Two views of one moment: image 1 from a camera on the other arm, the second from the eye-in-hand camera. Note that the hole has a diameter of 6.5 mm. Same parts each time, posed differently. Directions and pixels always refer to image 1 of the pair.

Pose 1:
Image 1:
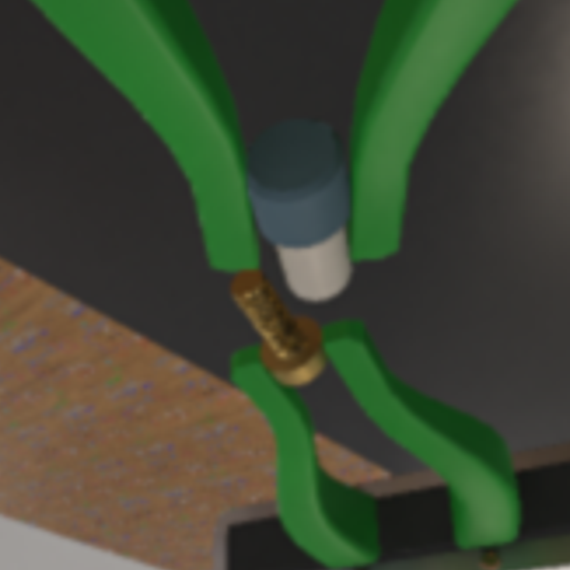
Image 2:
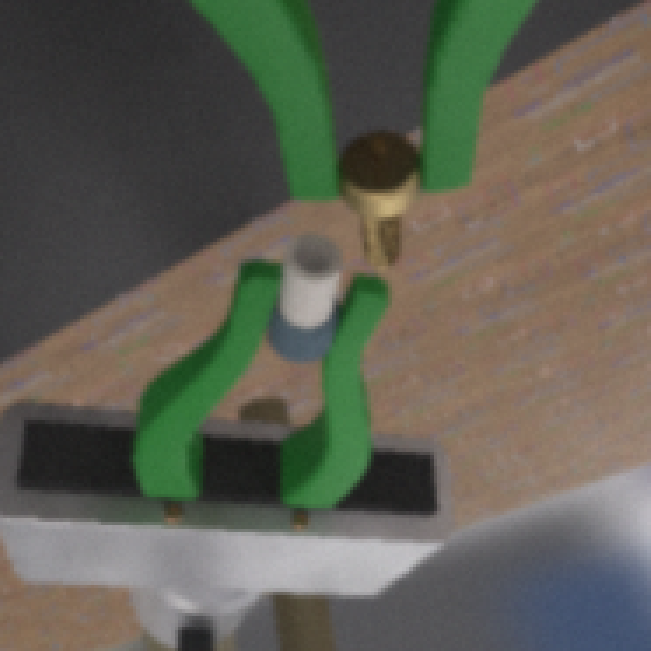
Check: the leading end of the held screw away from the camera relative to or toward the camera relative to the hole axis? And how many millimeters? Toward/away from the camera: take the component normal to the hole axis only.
Away, 3 mm

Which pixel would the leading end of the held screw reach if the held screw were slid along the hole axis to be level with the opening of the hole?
(245, 278)

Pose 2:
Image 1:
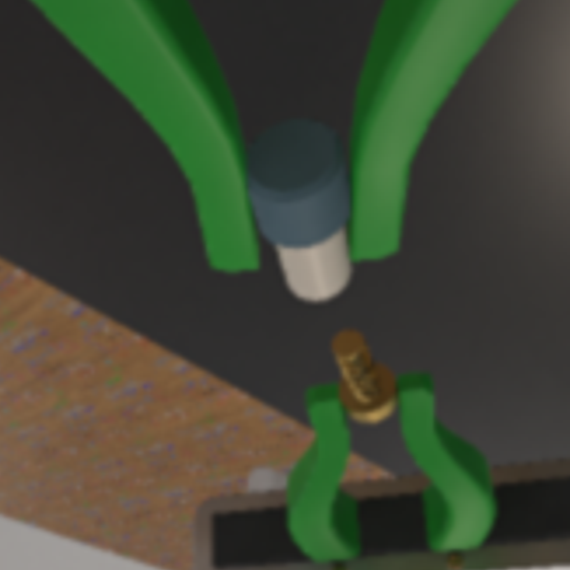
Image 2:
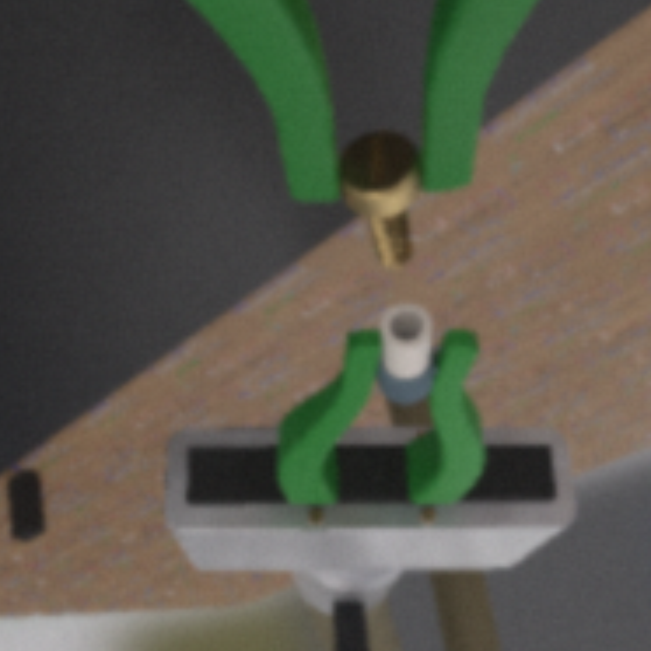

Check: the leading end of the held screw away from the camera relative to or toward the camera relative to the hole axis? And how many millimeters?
Away, 1 mm

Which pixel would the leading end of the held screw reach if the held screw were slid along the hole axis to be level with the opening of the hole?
(331, 265)

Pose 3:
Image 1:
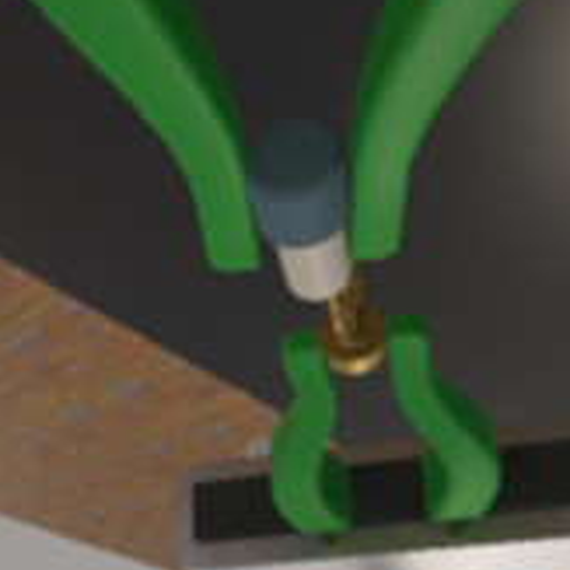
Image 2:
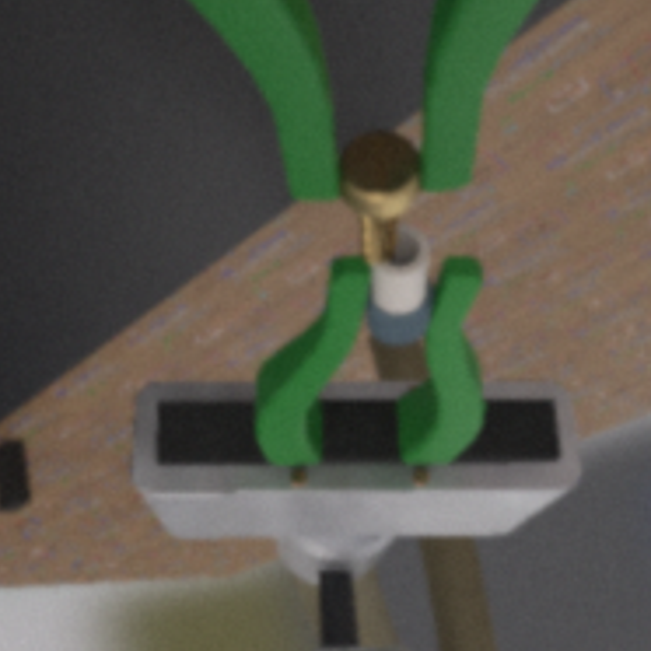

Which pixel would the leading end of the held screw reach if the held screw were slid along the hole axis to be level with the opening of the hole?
(342, 267)

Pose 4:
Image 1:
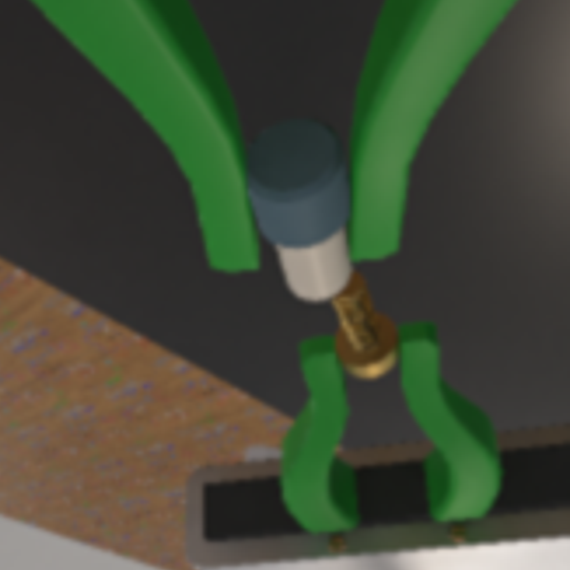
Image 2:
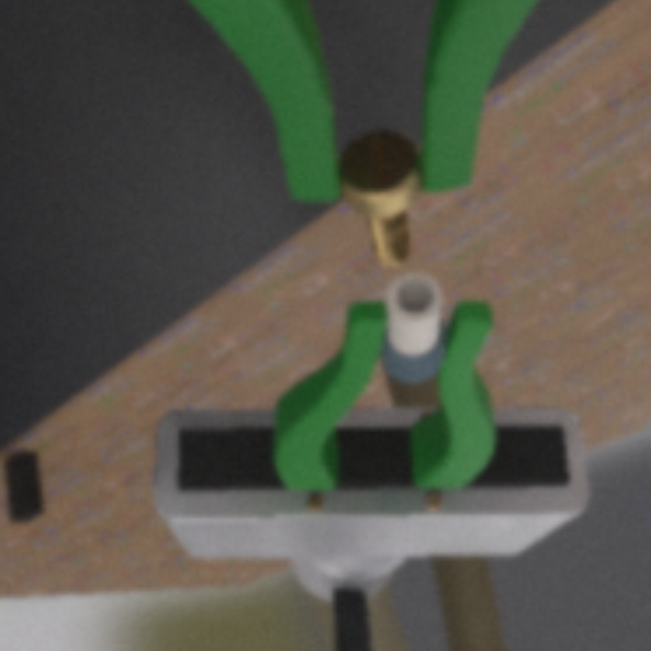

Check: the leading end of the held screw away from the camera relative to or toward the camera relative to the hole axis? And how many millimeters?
Away, 3 mm

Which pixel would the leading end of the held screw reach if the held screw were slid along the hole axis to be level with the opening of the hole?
(340, 249)
